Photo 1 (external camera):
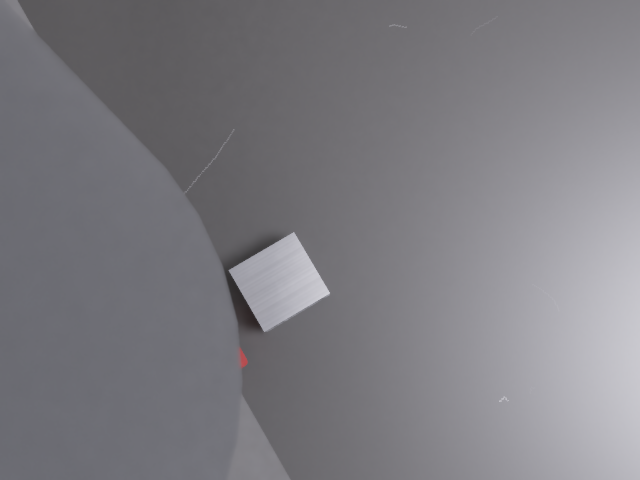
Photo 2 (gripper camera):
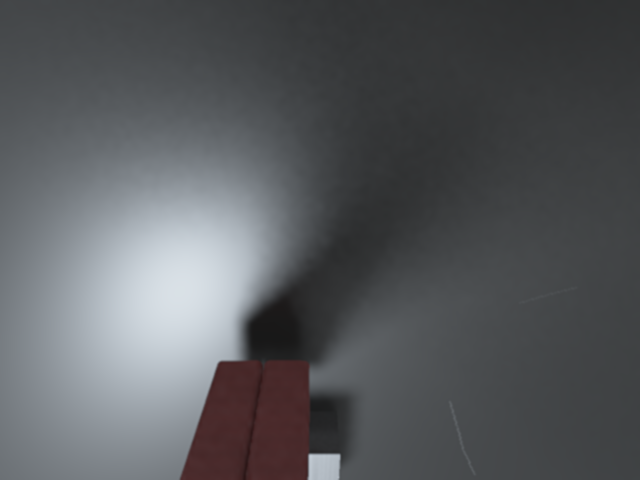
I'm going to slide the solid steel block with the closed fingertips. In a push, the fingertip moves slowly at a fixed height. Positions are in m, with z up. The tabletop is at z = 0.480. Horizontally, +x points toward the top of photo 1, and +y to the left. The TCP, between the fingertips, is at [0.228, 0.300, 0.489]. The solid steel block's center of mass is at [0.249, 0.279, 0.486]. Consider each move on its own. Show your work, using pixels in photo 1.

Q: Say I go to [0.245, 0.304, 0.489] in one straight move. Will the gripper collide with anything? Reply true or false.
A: Path of the gripper's tip: [211, 347] to [198, 293]
Height above the table: 0.009 m to 0.009 m
Nothing is in the way.
Answer: false

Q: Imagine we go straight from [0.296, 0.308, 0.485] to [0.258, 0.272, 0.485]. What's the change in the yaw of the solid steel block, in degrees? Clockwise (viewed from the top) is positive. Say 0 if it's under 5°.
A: Center of mass: [280, 282]
Path: [192, 137] to [304, 252]
Looking along the push, its line passes 0.012 m left of the center of mass.
Pushing on the left turns it clockwise.
Answer: 34

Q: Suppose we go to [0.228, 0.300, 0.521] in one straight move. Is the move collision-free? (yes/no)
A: Path of the gripper's tip: [211, 347] to [195, 349]
Height above the table: 0.009 m to 0.041 m
Nothing is in the way.
Answer: yes
